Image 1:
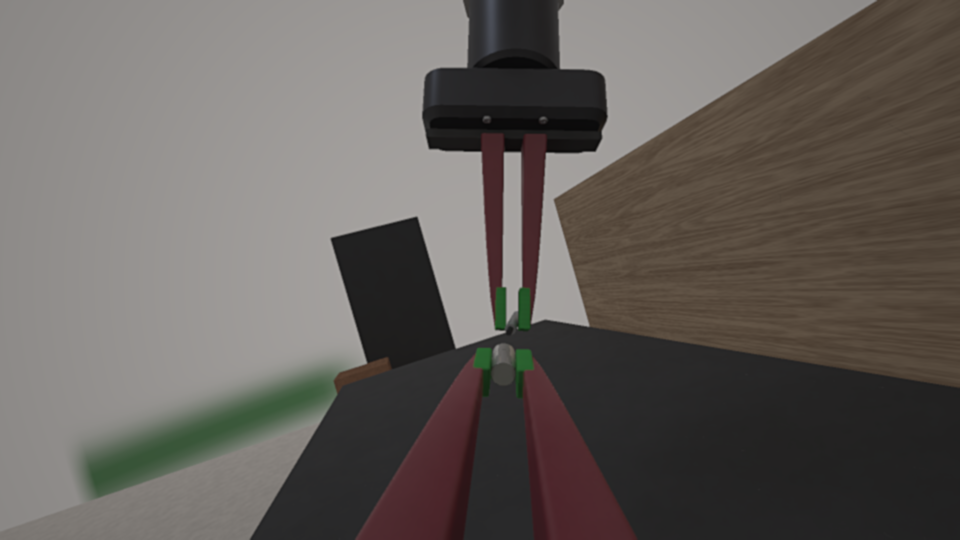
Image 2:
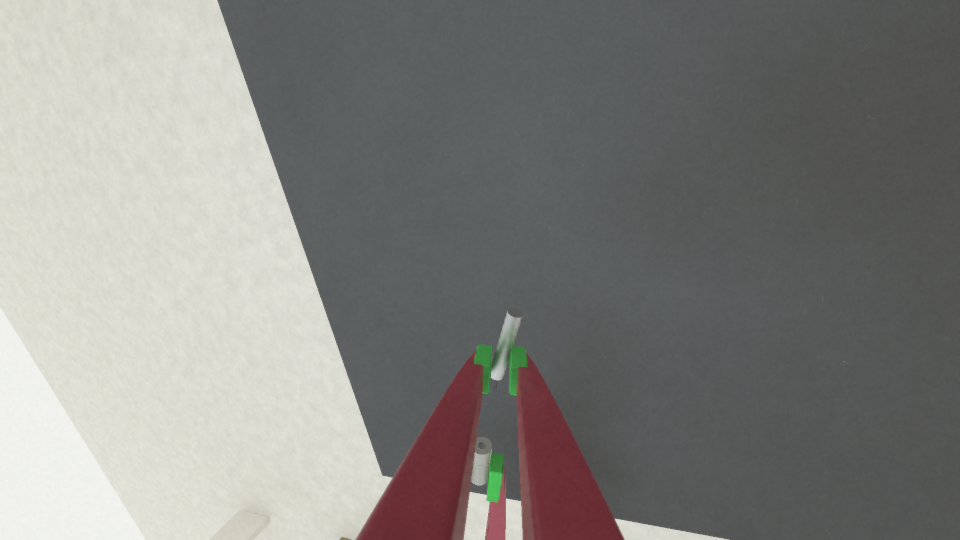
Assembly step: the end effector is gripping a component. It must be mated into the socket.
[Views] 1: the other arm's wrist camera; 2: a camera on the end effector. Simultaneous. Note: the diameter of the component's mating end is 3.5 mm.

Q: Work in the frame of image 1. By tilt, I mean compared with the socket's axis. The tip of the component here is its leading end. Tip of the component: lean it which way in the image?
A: Right
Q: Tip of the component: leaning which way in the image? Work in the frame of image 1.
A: Left
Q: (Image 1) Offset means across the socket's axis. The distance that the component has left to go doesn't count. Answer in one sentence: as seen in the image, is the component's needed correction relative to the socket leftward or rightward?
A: Its needed correction is leftward.
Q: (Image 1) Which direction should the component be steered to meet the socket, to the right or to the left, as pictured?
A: It should be steered to the left.
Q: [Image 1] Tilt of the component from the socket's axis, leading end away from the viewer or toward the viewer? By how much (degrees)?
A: 0°
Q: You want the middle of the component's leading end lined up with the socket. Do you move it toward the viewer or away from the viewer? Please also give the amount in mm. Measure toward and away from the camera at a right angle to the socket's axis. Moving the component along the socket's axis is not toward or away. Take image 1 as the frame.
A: 0.6 mm toward
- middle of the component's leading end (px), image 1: (508, 332)
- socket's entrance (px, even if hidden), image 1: (503, 354)
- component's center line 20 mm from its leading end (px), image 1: (513, 323)
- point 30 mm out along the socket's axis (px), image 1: (504, 335)
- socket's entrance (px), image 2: (481, 445)
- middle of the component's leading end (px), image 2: (492, 386)
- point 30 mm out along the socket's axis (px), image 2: (486, 400)
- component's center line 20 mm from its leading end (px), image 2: (503, 352)
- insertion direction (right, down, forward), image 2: [-0.06, 0.87, 0.50]
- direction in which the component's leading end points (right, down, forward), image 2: [-0.20, 0.84, 0.50]
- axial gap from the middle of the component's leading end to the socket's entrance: 38.2 mm
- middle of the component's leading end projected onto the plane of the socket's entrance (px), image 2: (486, 445)
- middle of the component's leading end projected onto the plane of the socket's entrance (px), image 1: (508, 355)
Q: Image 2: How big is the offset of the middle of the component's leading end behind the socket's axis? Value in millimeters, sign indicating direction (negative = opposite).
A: 0.6
